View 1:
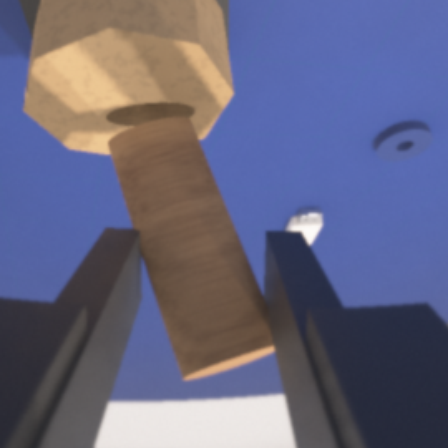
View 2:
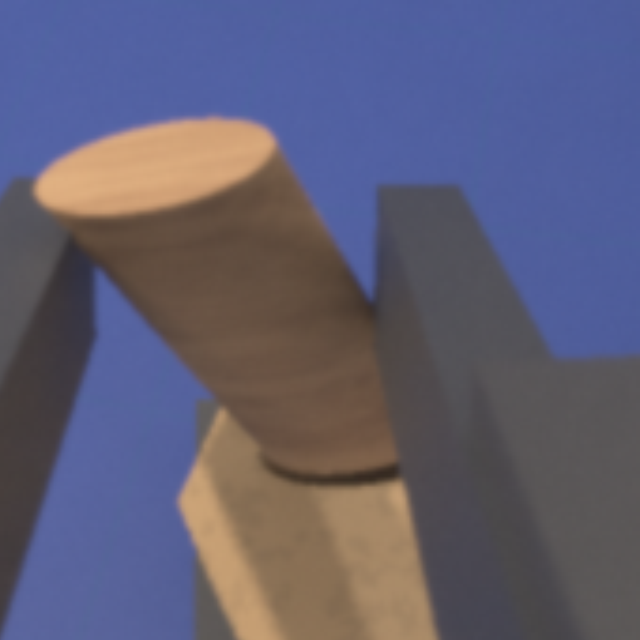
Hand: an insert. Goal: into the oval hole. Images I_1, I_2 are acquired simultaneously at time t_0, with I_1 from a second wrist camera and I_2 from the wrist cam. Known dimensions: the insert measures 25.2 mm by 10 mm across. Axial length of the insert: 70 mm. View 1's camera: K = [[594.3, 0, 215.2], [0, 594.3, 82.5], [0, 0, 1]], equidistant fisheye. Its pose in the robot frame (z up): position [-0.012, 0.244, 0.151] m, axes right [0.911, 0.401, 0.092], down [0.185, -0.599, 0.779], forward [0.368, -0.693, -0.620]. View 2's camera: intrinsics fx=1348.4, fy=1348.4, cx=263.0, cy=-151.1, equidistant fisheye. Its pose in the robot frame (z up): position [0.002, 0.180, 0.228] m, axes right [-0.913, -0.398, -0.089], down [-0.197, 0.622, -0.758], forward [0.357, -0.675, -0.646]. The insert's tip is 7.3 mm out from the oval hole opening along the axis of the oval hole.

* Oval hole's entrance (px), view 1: (150, 114)
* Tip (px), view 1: (149, 132)
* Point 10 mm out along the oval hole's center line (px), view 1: (151, 142)
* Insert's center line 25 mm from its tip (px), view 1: (175, 204)
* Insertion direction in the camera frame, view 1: [-0.09, -0.78, 0.62]
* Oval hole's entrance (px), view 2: (353, 449)
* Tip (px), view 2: (354, 438)
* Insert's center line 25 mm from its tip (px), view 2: (297, 364)
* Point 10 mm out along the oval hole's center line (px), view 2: (350, 420)
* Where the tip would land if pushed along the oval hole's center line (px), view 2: (355, 459)
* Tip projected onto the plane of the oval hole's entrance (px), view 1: (149, 111)
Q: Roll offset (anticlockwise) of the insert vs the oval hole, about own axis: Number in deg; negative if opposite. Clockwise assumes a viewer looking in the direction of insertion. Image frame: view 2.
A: -1
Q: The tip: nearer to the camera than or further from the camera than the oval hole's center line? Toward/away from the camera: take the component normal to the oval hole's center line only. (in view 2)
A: Nearer
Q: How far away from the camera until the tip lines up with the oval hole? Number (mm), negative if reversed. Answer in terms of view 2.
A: 1.5
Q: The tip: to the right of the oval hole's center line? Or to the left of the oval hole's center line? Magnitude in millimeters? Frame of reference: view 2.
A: Right, 0.3 mm
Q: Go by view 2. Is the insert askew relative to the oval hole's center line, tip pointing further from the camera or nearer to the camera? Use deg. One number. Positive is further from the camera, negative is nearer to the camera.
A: 1
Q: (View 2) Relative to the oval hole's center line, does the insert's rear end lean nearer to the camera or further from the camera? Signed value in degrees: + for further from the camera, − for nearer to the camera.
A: -1
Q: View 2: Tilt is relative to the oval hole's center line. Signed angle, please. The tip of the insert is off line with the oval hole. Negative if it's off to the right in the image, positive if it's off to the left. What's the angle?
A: -14°
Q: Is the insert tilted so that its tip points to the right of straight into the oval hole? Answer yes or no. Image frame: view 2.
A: yes
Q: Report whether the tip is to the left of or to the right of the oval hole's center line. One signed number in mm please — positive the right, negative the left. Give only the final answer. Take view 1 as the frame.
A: -0.4
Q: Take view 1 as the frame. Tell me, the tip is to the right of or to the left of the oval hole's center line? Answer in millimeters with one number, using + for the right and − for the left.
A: -0.4
